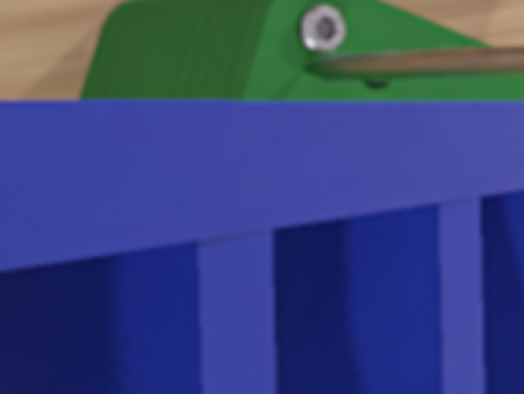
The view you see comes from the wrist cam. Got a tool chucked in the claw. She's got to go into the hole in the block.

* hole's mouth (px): (377, 70)
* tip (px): (304, 69)
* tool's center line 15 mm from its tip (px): (404, 65)
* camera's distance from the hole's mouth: 18.7 cm
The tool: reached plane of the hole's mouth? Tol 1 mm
yes
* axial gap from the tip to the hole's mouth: 0.2 mm
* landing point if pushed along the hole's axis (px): (303, 70)
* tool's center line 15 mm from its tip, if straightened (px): (390, 64)
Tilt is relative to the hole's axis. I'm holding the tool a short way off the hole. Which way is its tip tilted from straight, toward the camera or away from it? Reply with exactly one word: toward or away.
toward
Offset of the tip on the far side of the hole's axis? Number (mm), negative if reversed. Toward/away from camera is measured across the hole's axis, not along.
-8.3
